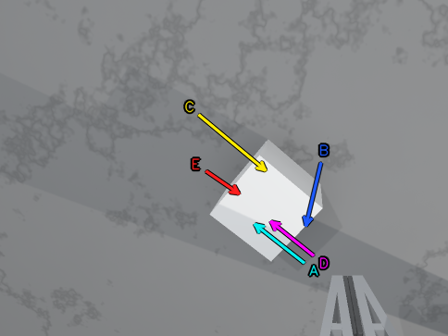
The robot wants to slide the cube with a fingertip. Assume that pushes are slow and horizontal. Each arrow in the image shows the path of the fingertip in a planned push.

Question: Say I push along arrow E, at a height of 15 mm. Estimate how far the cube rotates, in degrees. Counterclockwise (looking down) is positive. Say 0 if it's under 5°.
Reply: 17
